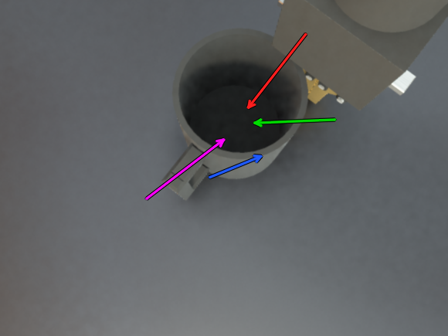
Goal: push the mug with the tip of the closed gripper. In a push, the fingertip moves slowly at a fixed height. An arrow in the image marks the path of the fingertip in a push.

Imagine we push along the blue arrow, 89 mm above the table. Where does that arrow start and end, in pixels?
From (209, 177) to (260, 156)

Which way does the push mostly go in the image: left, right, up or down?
right

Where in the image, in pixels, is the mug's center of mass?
(230, 123)

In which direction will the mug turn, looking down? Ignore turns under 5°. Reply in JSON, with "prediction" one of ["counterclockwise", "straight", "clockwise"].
{"prediction": "counterclockwise"}
